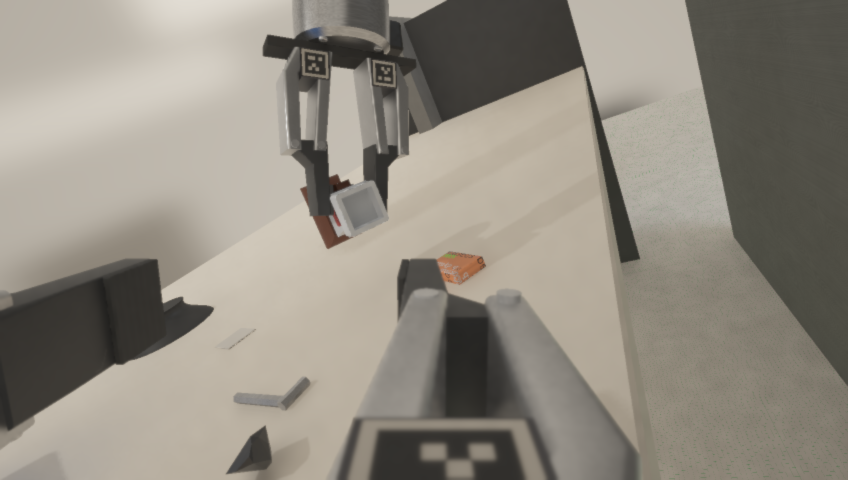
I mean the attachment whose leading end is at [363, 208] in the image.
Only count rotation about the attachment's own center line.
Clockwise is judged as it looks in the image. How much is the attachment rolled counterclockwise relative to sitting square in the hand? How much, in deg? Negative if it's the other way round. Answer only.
+22
